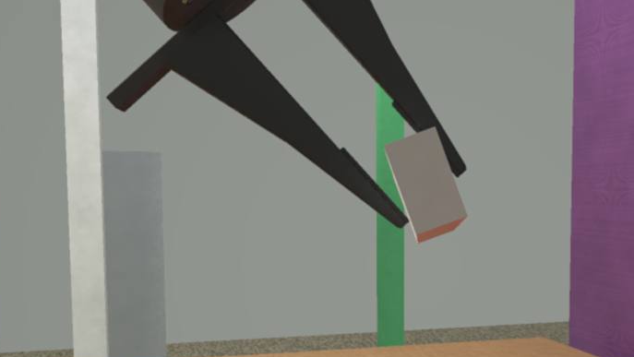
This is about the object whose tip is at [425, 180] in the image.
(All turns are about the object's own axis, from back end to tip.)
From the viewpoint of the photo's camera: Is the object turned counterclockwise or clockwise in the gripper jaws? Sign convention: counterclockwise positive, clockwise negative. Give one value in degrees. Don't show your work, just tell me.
-22
